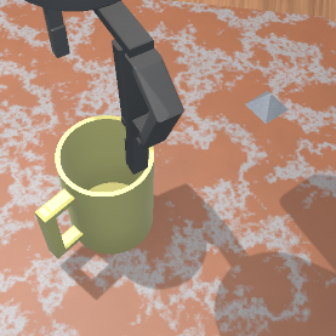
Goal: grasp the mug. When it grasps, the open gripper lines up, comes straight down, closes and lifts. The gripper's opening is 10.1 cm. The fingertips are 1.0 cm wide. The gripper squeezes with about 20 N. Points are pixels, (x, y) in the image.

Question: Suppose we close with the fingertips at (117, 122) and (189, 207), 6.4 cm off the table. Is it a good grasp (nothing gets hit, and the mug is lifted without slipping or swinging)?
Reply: No
